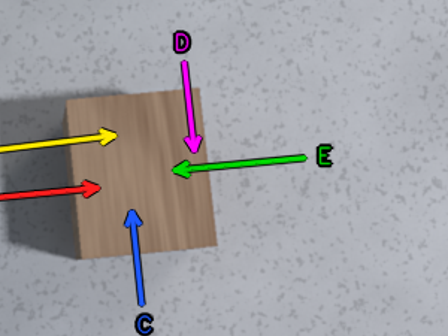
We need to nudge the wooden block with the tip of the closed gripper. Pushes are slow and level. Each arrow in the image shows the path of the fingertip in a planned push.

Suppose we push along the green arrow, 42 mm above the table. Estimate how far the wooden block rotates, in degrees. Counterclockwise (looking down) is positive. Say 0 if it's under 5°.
0

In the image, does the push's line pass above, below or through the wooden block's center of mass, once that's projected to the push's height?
Through it

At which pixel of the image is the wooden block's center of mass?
[133, 179]

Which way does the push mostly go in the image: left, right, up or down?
left

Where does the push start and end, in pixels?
From [304, 158] to [175, 170]
